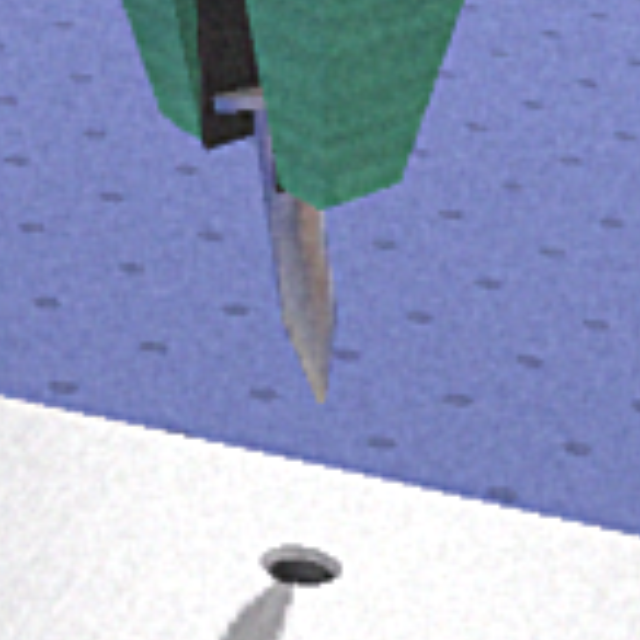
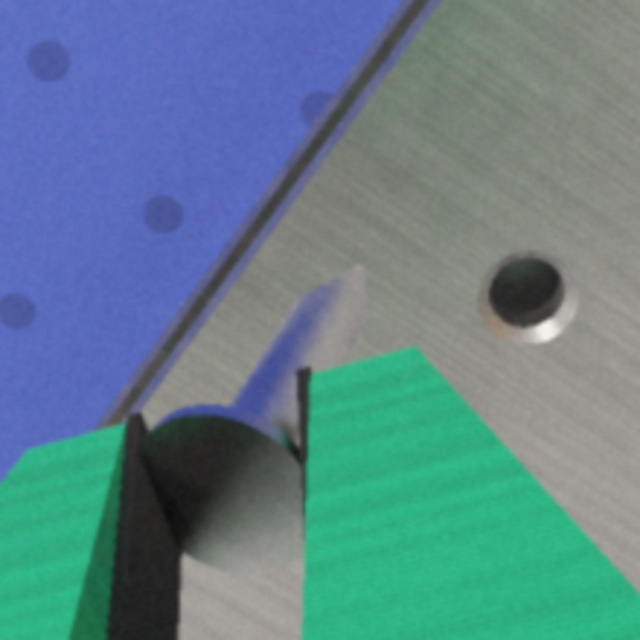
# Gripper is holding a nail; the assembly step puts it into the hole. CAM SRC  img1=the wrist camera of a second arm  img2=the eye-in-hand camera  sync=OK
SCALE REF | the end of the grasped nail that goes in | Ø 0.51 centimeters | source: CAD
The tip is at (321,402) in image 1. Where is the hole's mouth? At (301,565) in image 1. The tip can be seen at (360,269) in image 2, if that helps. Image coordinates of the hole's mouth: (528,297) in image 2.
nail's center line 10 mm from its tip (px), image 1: (305,288)
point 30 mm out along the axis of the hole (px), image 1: (341,231)
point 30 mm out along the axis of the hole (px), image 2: (586,492)
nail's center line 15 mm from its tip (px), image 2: (290,385)
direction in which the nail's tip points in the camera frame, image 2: [0.34, -0.54, 0.77]
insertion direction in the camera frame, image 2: [0.04, -0.44, 0.90]
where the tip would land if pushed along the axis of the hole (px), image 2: (357,226)
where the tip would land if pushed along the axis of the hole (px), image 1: (310,490)
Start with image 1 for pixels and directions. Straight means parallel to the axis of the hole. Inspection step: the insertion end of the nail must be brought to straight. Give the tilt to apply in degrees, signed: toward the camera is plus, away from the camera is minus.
-13°
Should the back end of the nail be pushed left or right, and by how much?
Right, 15°
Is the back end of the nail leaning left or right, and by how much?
Left, 15°
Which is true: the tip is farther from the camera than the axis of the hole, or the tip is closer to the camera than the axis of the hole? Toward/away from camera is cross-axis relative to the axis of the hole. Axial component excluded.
farther
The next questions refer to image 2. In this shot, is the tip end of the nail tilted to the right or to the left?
It's tilted to the right.
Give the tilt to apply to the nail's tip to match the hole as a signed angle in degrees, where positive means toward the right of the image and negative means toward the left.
-19°
